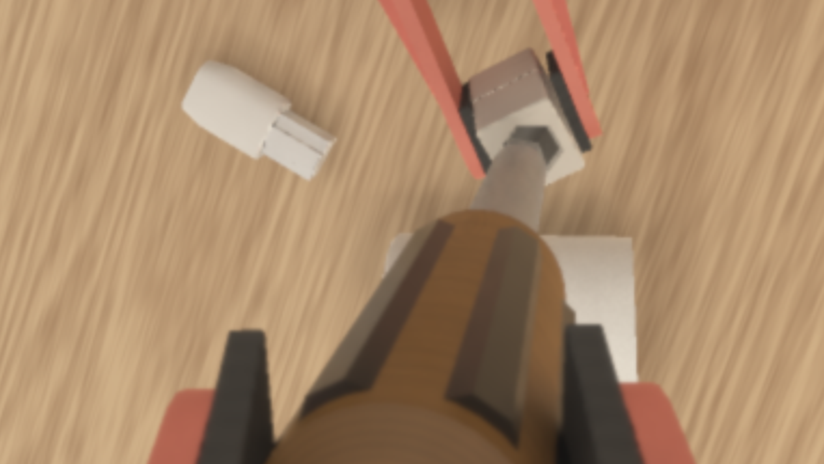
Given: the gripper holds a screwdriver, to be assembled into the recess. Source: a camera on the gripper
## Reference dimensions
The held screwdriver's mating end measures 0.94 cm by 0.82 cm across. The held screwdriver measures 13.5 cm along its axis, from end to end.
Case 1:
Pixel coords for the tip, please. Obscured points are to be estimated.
[521, 162]
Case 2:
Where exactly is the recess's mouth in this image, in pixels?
[531, 150]
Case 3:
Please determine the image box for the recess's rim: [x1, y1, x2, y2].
[504, 127, 558, 172]
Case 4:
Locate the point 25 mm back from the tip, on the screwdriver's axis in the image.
[513, 188]
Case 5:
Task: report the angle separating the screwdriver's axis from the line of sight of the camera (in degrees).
10°
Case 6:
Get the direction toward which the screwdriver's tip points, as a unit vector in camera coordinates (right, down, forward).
[0.19, -0.02, 0.98]
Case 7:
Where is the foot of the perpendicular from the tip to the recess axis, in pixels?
[533, 156]
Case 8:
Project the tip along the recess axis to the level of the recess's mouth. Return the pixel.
[520, 156]
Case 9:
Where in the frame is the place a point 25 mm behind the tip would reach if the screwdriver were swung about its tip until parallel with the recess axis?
[540, 240]
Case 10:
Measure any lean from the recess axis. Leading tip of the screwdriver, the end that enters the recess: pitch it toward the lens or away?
Toward the lens
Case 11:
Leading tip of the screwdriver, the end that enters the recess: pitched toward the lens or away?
Away
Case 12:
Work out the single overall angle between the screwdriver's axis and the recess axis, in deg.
22°
